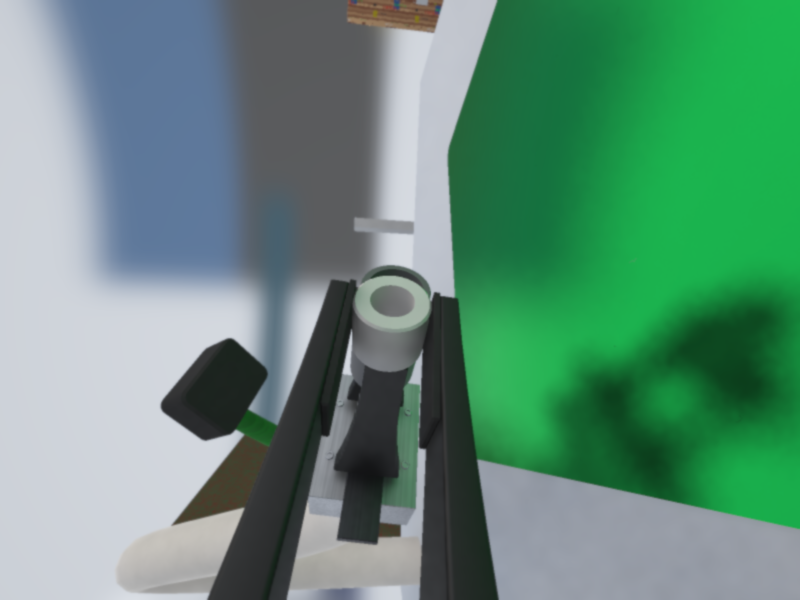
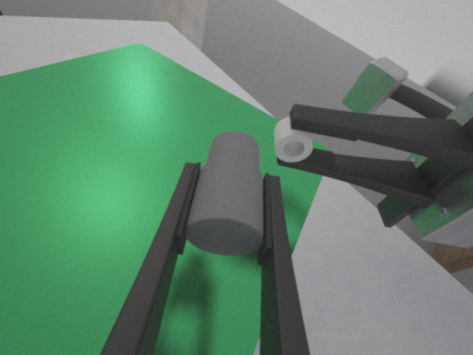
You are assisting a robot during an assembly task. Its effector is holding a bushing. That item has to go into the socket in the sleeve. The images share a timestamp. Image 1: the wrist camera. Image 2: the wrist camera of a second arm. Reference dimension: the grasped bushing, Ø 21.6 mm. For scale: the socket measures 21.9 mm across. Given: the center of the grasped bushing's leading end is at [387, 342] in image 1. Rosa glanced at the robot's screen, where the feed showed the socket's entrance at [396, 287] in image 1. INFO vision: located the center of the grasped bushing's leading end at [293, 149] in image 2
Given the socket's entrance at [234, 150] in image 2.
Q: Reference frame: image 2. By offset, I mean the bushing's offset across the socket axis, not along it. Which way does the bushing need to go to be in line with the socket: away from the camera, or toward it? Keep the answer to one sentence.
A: It needs to go toward the camera.
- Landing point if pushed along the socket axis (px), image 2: [295, 158]
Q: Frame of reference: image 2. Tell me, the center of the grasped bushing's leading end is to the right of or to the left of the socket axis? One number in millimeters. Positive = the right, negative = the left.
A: 33.1
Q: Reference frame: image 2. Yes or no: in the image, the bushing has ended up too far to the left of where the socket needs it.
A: No
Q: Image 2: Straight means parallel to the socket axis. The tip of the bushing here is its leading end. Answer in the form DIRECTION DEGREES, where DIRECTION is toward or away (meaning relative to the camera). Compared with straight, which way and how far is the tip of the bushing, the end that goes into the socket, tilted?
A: away 2
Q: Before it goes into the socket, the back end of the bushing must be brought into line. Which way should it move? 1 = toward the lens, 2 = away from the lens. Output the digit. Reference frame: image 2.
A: 2
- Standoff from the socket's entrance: 8.3 mm
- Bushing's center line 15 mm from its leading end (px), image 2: [291, 133]
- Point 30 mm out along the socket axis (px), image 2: [238, 120]
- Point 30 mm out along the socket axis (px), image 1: [408, 221]
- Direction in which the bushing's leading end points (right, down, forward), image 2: [-0.08, 0.76, -0.65]
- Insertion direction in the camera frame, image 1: [-0.14, 0.70, 0.70]
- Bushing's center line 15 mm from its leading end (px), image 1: [391, 307]
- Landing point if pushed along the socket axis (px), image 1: [384, 358]
